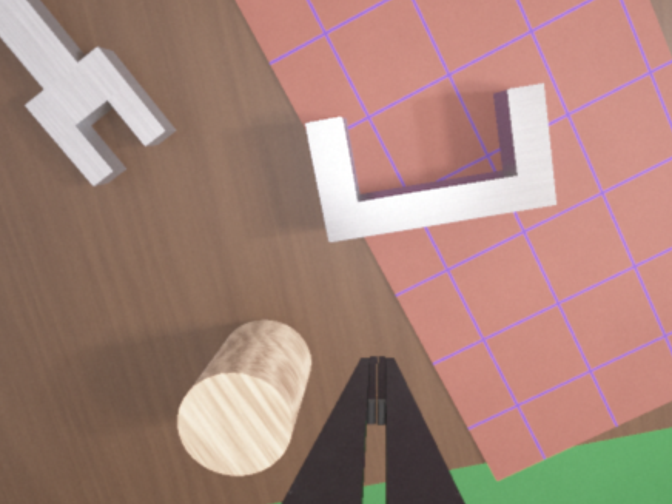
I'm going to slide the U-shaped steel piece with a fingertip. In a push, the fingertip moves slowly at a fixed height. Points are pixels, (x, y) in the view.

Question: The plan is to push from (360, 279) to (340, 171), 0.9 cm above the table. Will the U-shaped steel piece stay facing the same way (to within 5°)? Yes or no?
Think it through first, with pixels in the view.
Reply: In the view, it goes mostly up.
The center of mass is at (432, 178).
The push's line passes left of the center of mass.
Pushing up, left of the center of mass, turns it clockwise.
Answer: No
